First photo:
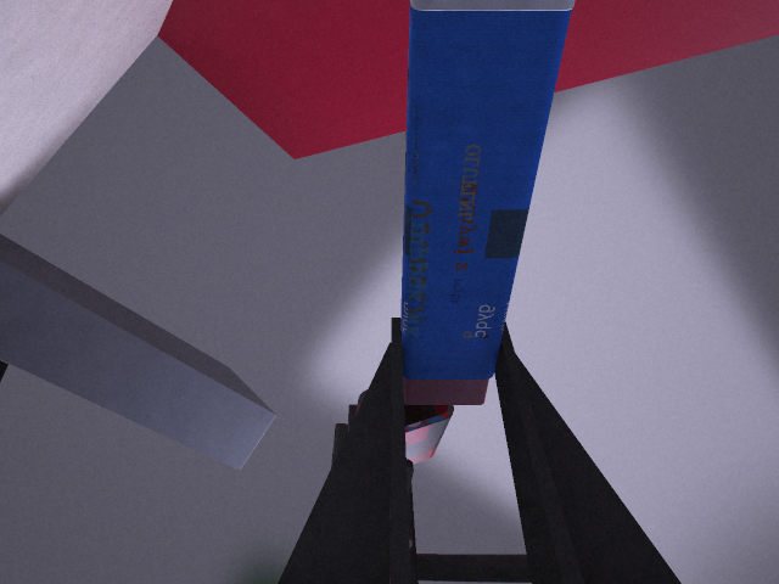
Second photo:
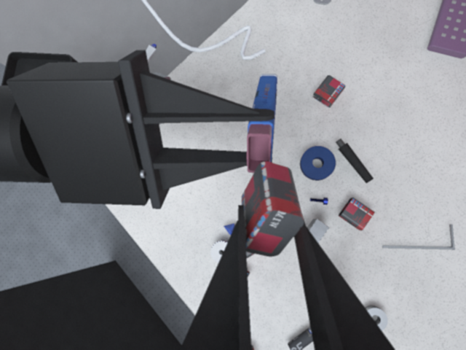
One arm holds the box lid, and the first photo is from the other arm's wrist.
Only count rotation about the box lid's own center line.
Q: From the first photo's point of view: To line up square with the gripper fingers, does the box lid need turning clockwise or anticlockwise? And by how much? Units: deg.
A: clockwise, 20.1°

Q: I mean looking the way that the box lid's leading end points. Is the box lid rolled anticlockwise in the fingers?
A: no
